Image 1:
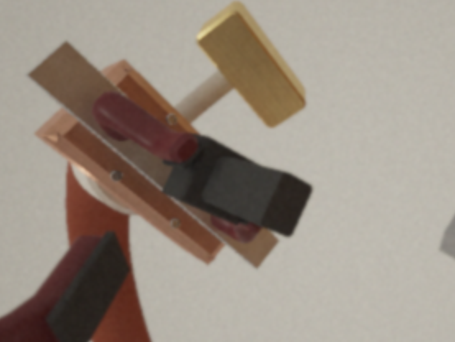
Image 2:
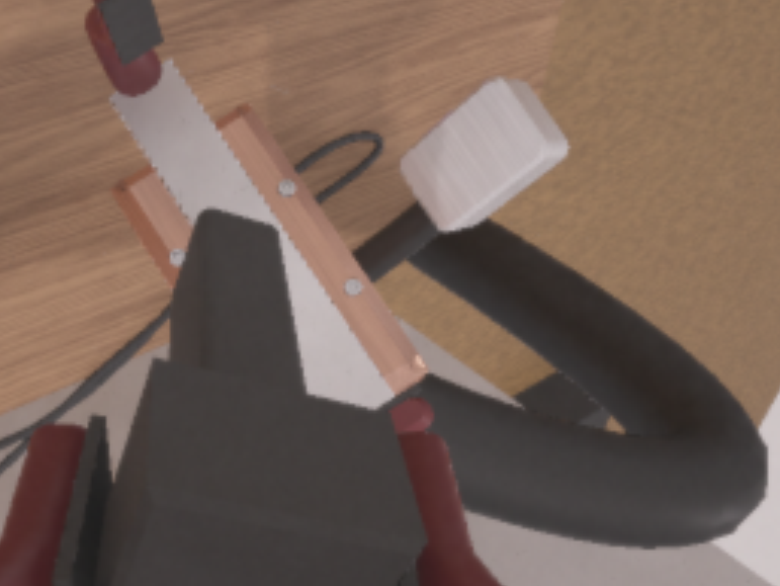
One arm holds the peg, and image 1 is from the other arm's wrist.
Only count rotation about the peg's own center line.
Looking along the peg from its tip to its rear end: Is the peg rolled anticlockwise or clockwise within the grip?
anticlockwise
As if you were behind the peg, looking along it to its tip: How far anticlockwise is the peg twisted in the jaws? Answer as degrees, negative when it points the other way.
-17.2
